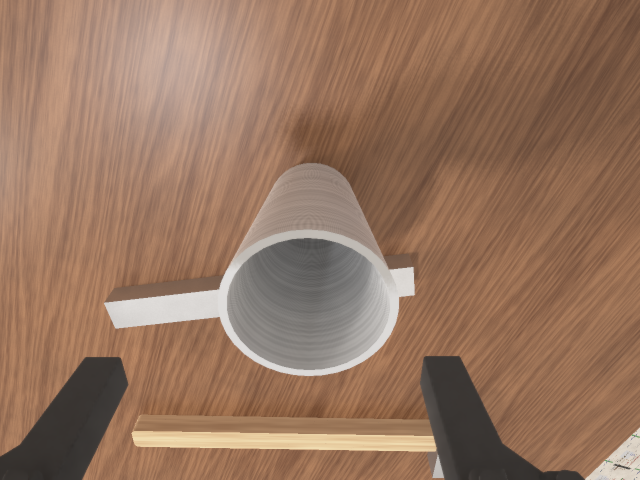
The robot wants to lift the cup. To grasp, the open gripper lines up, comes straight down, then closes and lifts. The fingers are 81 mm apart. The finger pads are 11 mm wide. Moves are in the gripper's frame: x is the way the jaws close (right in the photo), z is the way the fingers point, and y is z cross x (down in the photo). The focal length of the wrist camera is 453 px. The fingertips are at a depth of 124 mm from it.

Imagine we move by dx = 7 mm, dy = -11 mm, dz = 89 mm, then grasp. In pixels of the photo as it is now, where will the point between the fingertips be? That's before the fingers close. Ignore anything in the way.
[305, 202]

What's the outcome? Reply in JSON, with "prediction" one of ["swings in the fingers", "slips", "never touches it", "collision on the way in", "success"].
{"prediction": "slips"}

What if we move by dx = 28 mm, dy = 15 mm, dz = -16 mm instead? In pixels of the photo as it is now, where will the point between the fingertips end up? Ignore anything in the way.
[381, 462]

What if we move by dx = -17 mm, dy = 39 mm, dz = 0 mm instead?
[225, 464]

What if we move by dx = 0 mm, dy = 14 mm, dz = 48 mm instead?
[286, 307]

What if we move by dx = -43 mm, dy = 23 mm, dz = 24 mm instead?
[158, 369]

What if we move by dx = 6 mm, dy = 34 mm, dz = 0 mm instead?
[297, 453]

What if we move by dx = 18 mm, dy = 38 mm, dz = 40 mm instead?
[333, 367]
